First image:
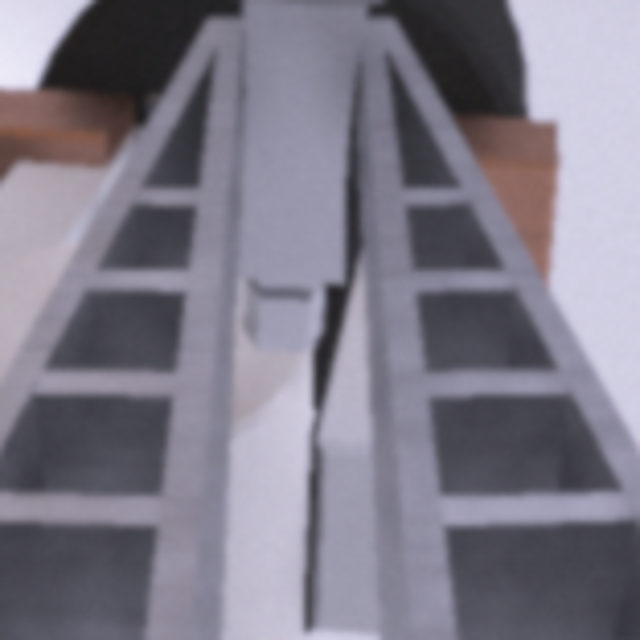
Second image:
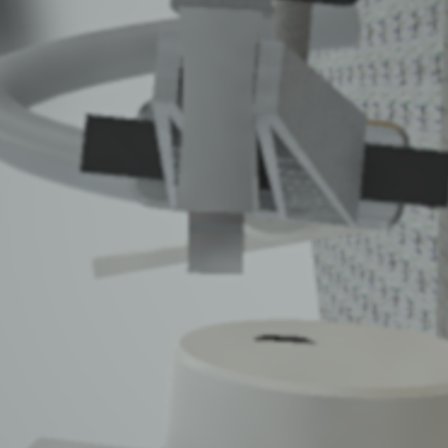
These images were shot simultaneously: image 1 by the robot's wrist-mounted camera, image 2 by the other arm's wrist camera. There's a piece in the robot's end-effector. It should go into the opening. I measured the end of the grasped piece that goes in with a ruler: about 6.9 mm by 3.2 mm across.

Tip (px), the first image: (281, 342)
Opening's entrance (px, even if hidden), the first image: (181, 352)
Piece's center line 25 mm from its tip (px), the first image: (299, 74)
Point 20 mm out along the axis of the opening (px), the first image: (177, 165)
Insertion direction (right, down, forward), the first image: [-0.02, 0.91, 0.42]
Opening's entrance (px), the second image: (284, 338)
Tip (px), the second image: (216, 272)
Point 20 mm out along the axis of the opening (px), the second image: (297, 169)
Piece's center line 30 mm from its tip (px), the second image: (222, 30)
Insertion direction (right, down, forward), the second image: [-0.08, 1.00, 0.00]
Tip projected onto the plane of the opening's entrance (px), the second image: (212, 323)
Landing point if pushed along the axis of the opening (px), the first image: (280, 400)

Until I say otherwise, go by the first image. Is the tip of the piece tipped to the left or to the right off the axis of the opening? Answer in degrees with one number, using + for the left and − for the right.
3

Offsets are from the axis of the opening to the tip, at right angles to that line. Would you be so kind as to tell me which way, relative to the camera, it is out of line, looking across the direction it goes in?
Toward the camera

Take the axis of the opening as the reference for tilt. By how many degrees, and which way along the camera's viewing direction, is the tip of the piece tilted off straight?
5° toward the camera

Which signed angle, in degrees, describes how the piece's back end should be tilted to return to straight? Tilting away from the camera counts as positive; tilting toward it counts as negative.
-5°

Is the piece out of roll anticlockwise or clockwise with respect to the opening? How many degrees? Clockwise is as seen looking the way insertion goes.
0 degrees
